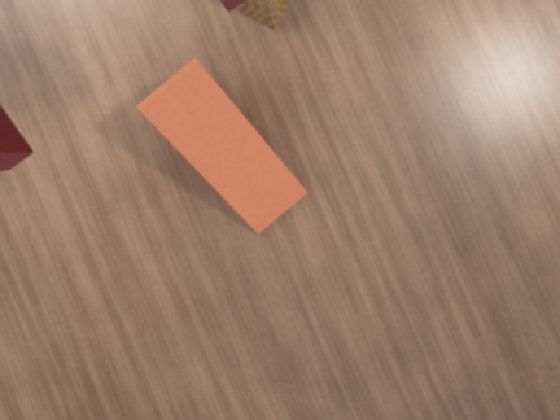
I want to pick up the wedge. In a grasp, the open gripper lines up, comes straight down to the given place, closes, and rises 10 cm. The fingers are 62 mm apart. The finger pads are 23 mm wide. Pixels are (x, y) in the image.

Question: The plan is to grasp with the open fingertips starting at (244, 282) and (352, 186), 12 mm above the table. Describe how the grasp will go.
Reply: The fingers miss it, and close on air.
